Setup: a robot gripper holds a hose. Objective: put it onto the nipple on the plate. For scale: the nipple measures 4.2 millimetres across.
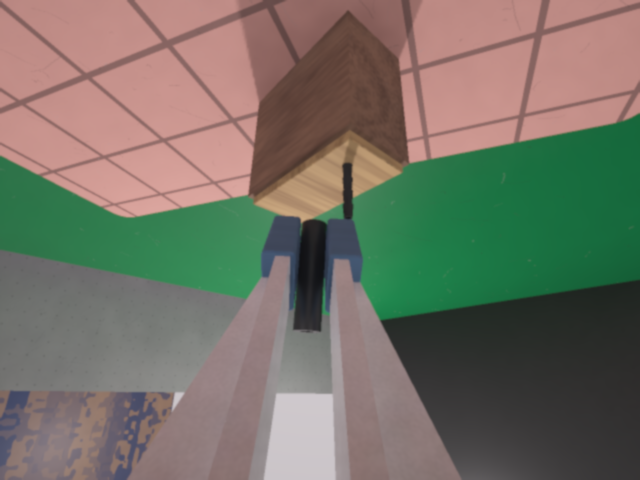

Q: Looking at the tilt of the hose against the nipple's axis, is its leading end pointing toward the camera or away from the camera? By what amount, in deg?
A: 3.0 degrees toward

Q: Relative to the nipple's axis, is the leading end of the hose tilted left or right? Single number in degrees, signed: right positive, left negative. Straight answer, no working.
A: 2.4

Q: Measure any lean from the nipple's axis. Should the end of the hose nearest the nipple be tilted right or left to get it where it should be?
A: left

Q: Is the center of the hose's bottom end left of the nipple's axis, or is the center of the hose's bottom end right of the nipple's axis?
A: Left

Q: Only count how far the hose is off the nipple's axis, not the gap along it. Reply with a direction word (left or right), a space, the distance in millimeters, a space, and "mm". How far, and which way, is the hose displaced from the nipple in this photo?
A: left 12.4 mm

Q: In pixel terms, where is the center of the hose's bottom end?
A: (314, 223)

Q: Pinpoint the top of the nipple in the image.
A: (348, 218)

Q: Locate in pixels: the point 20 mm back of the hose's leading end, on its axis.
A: (310, 276)

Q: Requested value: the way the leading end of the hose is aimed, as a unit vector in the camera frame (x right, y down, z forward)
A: [0.06, -0.94, 0.35]

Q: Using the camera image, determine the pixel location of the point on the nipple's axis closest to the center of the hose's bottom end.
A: (348, 222)

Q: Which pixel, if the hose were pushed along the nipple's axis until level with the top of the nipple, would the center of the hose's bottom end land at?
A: (314, 219)

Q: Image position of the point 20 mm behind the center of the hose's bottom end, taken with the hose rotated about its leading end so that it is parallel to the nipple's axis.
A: (313, 275)

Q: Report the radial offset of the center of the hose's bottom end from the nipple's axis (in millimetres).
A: 12.5
